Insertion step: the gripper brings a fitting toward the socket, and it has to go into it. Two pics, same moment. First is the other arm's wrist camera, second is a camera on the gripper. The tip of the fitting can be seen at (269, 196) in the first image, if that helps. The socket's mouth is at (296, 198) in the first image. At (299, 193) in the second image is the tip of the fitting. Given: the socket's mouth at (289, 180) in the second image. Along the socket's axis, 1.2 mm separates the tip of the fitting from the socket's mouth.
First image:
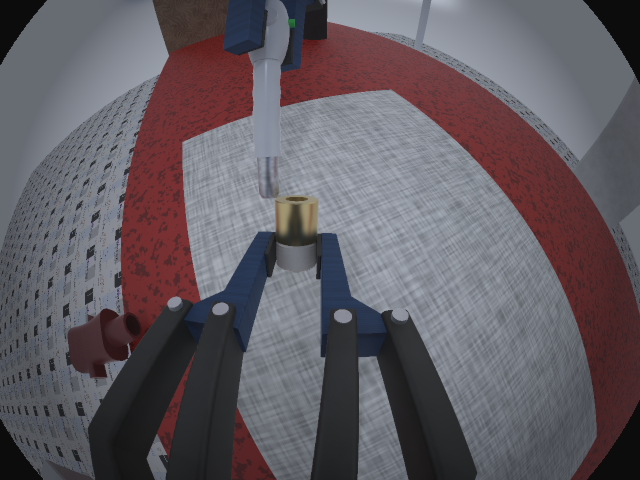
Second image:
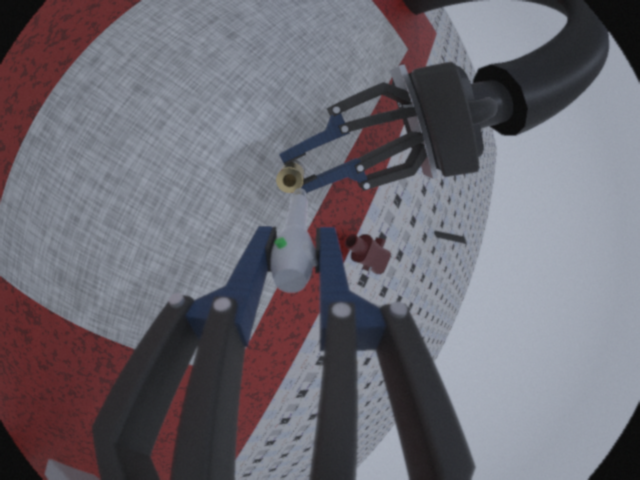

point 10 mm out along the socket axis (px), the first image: (297, 174)
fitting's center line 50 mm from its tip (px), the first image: (266, 73)
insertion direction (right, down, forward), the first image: [-0.03, 0.92, 0.38]
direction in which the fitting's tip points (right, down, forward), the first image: [0.00, 0.92, 0.39]
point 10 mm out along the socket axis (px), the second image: (287, 185)
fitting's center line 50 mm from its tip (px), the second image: (295, 230)
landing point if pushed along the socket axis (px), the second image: (300, 192)
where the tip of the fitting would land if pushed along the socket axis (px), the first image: (269, 199)
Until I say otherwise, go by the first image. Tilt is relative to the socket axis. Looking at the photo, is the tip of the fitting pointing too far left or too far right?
It's pointing too far right.
